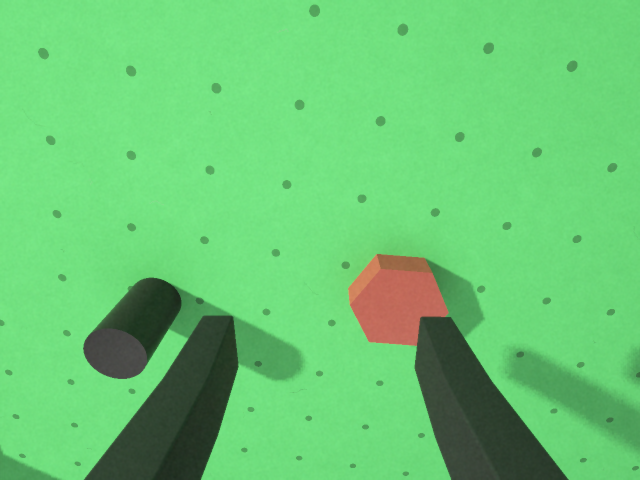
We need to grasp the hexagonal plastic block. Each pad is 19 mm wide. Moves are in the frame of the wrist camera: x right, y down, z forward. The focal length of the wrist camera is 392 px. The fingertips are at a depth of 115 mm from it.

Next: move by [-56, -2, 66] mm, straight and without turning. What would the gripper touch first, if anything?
The cylinder

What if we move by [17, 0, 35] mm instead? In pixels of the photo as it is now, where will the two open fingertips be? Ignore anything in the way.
[299, 318] and [438, 319]

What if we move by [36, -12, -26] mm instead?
[370, 317] and [604, 318]

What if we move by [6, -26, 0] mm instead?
[256, 255] and [438, 256]

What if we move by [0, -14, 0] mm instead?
[236, 295] and [417, 296]

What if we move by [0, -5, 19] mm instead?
[247, 313] and [403, 314]

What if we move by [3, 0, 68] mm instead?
[272, 304] and [386, 304]
